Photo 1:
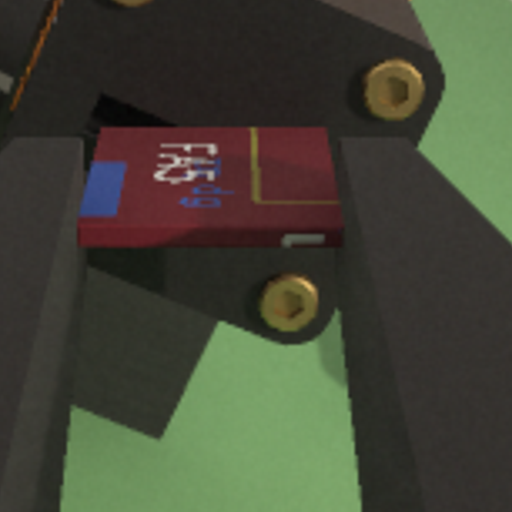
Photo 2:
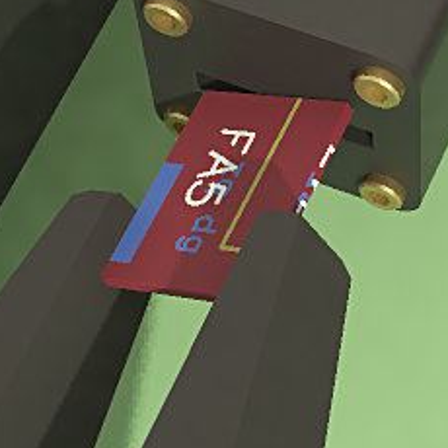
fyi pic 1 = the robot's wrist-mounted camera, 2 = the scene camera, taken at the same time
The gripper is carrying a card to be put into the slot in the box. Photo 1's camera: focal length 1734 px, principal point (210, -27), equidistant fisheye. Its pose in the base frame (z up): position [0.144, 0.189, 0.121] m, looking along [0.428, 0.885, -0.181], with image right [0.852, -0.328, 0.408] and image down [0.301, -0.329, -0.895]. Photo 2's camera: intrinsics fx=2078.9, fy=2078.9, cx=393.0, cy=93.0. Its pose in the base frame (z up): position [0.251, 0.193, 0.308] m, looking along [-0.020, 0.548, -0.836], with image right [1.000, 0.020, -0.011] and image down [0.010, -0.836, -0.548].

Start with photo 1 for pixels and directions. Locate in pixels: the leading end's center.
(213, 136)
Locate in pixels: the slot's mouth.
(204, 160)
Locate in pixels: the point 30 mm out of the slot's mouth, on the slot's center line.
(201, 259)
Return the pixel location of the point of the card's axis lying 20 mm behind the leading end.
(211, 195)
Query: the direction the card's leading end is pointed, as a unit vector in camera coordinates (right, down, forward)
[0.01, -0.19, 0.98]
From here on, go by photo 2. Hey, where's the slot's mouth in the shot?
(282, 111)
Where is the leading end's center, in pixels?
(278, 99)
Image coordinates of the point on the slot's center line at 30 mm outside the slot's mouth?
(188, 291)
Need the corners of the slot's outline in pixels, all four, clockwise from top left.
(194, 72), (370, 132), (371, 150), (197, 89)
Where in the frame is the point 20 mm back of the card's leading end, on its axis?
(215, 218)
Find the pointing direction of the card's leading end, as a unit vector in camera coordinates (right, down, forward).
[0.39, -0.77, 0.50]
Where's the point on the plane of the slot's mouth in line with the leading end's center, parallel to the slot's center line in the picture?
(279, 98)
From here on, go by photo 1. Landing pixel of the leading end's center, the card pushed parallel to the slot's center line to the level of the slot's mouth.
(213, 135)
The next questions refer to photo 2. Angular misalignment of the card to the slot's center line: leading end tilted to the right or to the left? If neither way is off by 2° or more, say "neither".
neither
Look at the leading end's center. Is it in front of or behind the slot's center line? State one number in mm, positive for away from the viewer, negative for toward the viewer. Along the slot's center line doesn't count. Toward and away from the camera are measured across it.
-3
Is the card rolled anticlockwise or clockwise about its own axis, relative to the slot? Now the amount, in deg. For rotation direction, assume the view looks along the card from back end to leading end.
24° anticlockwise
